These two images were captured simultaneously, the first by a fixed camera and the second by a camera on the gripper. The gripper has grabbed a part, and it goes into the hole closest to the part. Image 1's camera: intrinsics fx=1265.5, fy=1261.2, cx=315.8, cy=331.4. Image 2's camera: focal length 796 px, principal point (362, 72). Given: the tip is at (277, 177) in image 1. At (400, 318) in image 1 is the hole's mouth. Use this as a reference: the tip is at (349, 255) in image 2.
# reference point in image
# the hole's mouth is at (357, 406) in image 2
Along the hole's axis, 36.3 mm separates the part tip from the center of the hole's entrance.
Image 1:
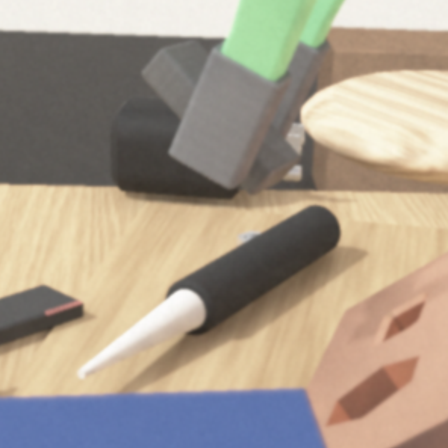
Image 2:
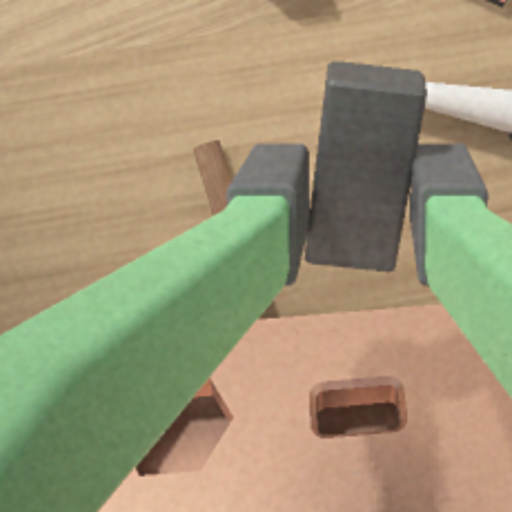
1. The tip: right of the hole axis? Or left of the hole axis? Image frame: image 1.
left
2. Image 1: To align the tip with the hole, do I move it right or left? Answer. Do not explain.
right
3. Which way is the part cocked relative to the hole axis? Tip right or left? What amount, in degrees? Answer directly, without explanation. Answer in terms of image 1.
right, 8 degrees
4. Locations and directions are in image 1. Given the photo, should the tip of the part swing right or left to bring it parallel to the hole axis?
left
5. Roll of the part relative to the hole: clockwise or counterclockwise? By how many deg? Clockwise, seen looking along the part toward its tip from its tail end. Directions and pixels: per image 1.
clockwise, 5 degrees
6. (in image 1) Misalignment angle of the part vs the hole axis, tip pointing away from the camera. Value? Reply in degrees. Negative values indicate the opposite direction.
-13
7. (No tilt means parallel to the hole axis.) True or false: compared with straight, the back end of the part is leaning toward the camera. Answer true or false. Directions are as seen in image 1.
false
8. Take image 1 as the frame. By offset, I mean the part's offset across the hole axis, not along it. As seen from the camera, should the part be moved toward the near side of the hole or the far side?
near
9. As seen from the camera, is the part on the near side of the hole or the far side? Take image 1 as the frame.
far
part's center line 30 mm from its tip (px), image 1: (172, 61)
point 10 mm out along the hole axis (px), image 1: (372, 277)
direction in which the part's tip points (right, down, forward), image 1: [0.67, 0.74, -0.01]
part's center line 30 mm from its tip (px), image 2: (375, 84)
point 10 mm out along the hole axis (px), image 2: (356, 374)
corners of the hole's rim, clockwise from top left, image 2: (315, 387), (396, 380), (402, 425), (317, 433)
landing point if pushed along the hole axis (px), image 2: (355, 384)
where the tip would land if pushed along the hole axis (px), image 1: (382, 328)
